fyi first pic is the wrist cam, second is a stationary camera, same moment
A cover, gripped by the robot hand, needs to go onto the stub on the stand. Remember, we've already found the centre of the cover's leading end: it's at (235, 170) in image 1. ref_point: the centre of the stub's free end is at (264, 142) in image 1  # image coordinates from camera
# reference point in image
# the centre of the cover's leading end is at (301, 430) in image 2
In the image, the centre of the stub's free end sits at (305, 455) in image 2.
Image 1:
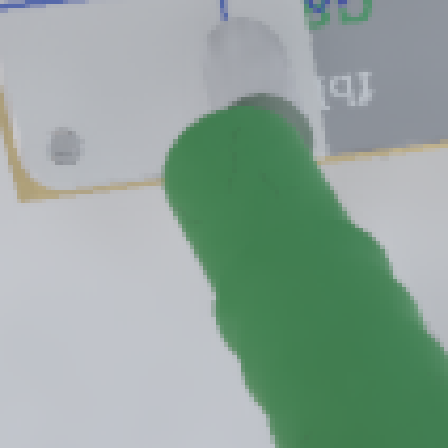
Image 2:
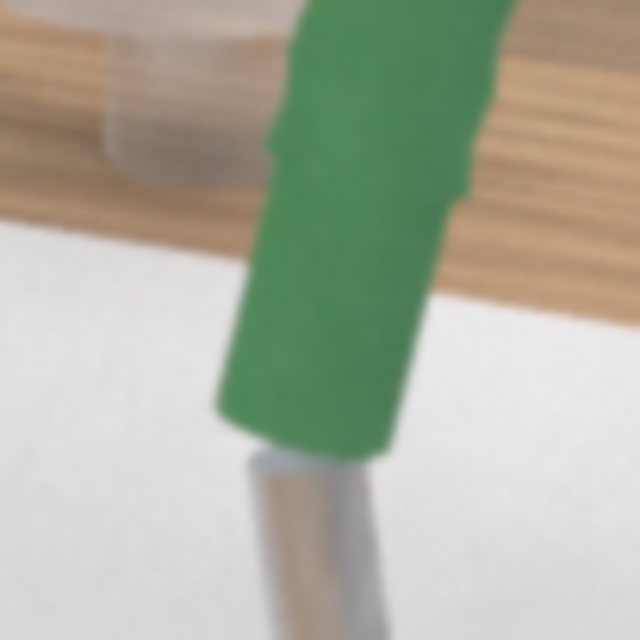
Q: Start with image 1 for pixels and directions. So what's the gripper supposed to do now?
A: Tilt the cover's rear end 12° left and 17° up in the image, pivoting on its leading end. Shift the cover 3.3 mm right and 1.7 mm up in the image. Then guide it straight on.
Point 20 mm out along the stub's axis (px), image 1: (278, 197)
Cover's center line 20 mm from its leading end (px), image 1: (297, 283)
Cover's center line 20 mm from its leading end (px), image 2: (360, 195)
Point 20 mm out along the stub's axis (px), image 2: (274, 220)
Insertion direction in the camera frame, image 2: [0.14, 0.98, 0.17]
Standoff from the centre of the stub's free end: 3.3 mm
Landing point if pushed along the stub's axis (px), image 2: (306, 469)
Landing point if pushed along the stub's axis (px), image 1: (233, 161)
